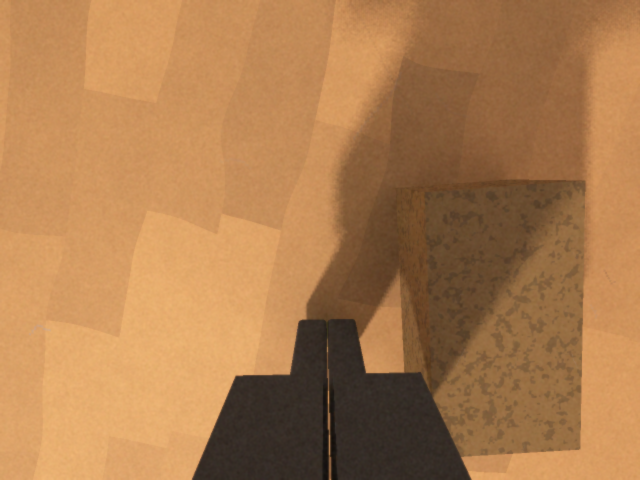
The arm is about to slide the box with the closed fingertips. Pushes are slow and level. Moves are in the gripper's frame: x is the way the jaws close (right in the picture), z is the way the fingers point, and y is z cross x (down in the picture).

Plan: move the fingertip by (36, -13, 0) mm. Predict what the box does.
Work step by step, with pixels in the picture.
The push goes from (327, 336) to (438, 295).
In the picture, it goes mostly right.
The center of mass is at (476, 302). Projected to the push's height, it's at (459, 288).
The push's line passes through the center of mass.
Pushing right, through the center of mass, slides it with almost no turn.
Answer: It slides along with almost no turn.
